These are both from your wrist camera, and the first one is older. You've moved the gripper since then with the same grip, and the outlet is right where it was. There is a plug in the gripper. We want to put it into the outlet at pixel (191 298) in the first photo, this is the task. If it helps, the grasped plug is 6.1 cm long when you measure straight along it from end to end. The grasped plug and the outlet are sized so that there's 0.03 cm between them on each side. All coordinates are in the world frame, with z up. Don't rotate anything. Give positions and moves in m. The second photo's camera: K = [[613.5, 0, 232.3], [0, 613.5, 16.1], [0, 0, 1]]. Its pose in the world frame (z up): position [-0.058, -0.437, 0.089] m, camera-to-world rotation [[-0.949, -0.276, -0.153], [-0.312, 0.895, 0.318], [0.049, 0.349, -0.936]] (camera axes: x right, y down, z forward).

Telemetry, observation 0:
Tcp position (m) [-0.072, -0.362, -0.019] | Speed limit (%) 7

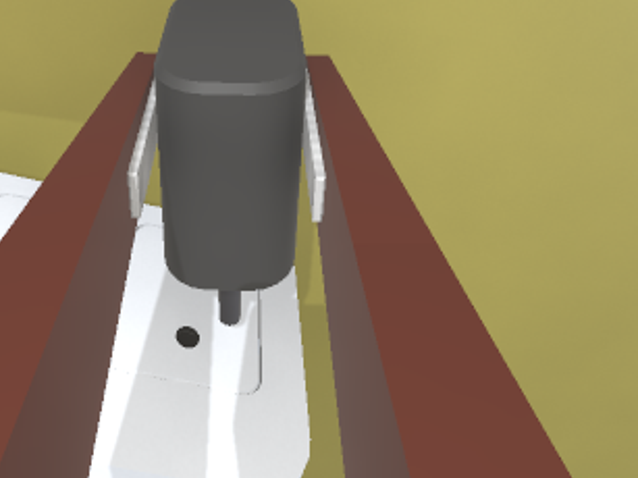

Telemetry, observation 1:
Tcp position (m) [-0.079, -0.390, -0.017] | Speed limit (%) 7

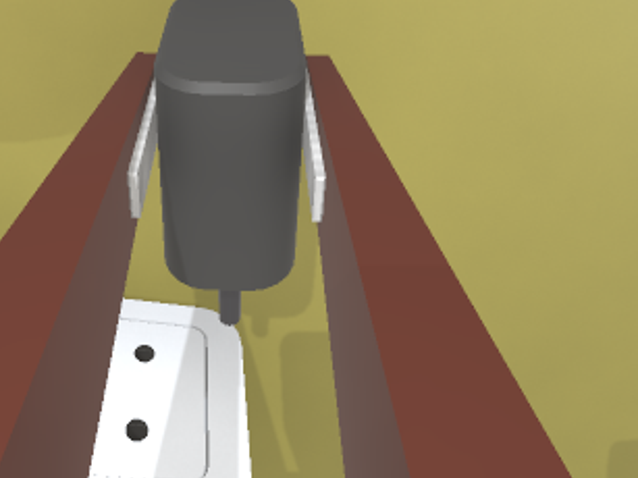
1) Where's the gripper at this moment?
[-0.079, -0.390, -0.017]

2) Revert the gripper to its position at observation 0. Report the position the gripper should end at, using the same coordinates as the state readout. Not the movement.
[-0.072, -0.362, -0.019]

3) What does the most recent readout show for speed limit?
7%
